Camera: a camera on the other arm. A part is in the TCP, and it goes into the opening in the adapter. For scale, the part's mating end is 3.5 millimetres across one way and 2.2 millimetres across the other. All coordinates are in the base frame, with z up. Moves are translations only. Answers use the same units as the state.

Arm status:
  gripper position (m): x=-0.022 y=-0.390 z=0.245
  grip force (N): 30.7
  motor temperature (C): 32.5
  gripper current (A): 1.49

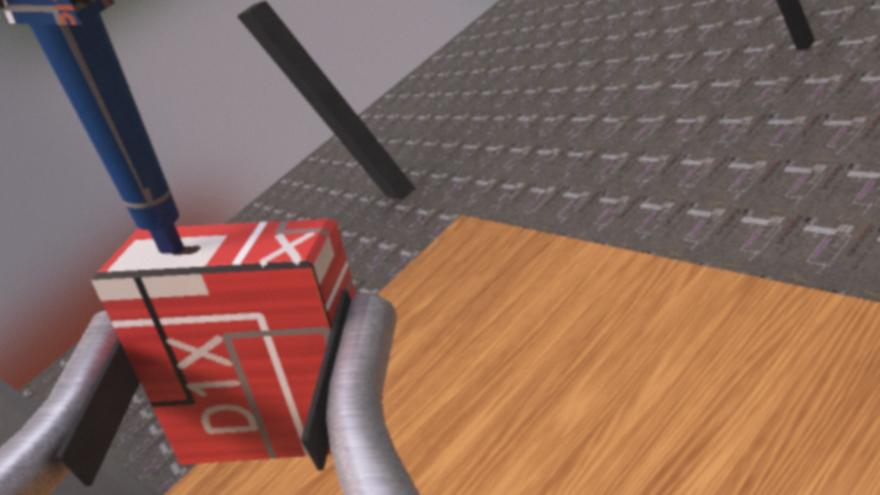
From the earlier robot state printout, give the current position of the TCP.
x=-0.022 y=-0.390 z=0.245
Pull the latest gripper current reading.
1.49 A
